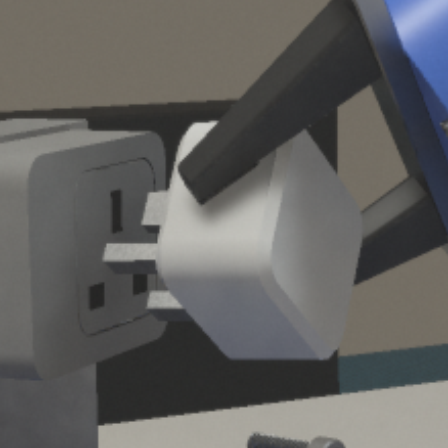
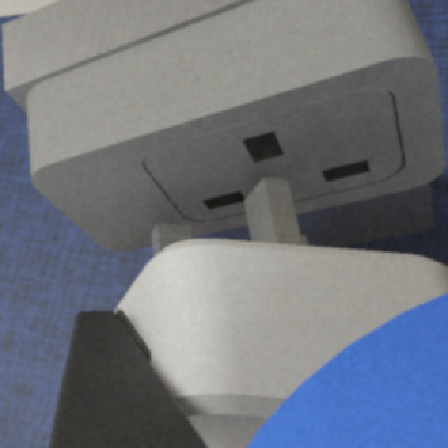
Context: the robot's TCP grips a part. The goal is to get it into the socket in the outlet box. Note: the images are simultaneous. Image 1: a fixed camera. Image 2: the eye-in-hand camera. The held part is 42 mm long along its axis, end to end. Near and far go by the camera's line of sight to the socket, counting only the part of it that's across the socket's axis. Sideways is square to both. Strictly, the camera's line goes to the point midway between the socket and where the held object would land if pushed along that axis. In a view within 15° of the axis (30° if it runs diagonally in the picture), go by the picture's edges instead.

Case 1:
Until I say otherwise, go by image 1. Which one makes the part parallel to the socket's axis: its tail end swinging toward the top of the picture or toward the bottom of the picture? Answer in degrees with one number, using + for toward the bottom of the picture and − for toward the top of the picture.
2.7

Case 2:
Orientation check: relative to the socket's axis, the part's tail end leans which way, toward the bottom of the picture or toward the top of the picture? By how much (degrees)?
up, 2.7 deg

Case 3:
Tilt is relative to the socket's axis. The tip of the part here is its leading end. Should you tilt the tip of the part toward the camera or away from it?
toward

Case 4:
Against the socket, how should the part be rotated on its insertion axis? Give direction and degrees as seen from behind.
Anticlockwise 35.2°

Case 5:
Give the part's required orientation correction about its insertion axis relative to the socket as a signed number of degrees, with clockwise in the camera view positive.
-35.2°

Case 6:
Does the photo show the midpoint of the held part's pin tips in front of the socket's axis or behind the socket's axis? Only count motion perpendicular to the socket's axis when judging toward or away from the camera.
in front

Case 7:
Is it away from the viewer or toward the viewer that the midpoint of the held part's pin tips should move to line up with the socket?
away
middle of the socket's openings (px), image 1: [117, 245]
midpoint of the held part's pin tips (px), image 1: [140, 243]
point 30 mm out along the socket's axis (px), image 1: [244, 251]
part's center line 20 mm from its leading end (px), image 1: [223, 242]
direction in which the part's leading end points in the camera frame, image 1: [-0.92, -0.04, 0.39]
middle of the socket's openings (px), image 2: [272, 165]
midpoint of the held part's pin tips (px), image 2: [247, 208]
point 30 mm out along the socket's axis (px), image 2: [314, 320]
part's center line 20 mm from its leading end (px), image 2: [265, 311]
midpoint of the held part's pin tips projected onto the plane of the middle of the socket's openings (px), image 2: [237, 170]
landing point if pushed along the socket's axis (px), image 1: [105, 242]
